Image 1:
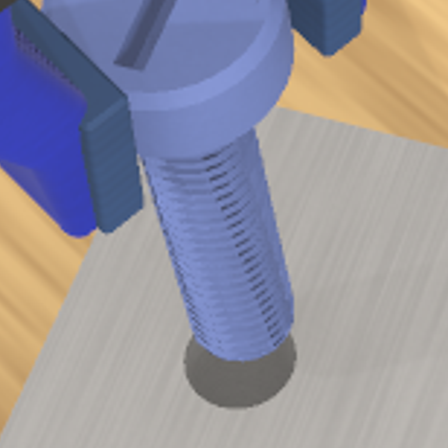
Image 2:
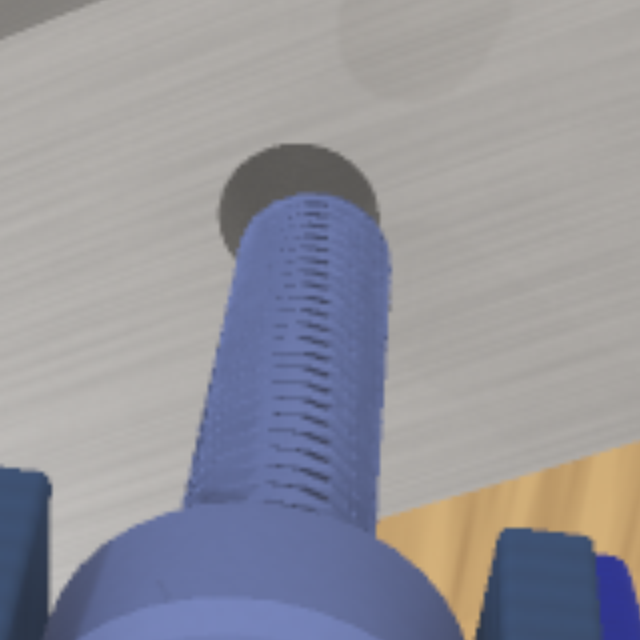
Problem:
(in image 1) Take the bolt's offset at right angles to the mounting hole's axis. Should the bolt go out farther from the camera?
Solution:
No

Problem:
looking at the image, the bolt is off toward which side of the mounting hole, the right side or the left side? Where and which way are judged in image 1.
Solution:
the right side
